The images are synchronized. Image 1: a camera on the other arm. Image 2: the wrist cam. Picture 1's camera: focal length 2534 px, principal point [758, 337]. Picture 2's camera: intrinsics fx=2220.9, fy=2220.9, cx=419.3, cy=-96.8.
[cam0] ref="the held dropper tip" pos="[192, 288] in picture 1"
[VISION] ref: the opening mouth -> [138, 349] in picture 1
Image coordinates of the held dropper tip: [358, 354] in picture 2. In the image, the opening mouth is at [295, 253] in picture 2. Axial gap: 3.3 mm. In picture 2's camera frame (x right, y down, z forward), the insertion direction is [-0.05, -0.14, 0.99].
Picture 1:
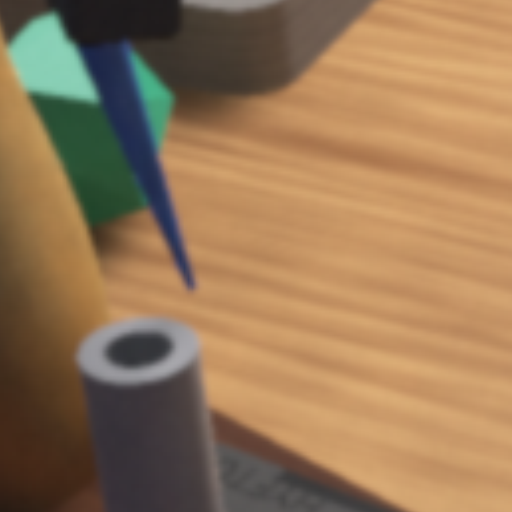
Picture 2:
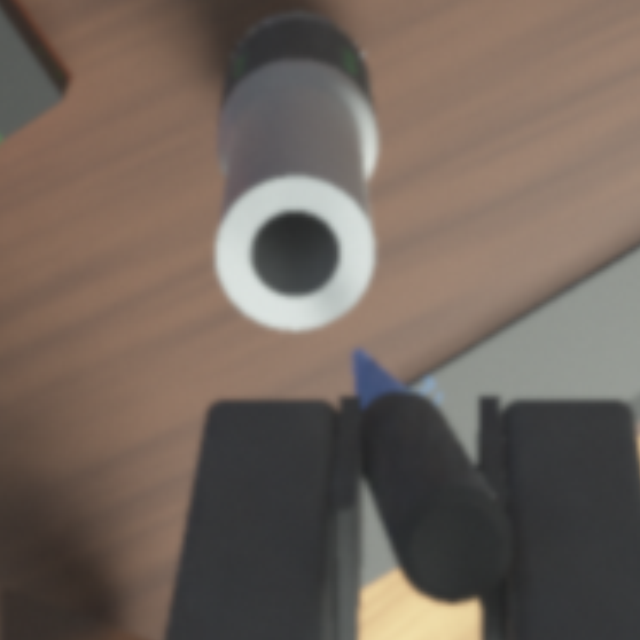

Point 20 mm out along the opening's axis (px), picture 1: [118, 220]
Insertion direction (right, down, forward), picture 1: [0.00, 0.84, 0.55]
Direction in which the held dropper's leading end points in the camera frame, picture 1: [0.18, 0.81, 0.56]
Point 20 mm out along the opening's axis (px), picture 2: [294, 318]
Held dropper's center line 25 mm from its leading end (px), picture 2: [382, 403]
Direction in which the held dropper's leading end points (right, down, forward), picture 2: [-0.11, 0.03, 0.99]
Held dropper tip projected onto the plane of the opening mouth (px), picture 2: [357, 343]
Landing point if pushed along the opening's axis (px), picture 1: [194, 309]
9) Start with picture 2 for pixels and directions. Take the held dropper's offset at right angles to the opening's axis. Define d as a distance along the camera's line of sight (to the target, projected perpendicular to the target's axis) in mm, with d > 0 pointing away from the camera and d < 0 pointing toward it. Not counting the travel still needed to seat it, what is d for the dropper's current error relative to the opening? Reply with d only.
10
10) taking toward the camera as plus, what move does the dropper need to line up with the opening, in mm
+10 mm
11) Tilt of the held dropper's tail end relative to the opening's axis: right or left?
Right
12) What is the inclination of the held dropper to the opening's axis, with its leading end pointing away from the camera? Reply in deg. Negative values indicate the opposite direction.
+10
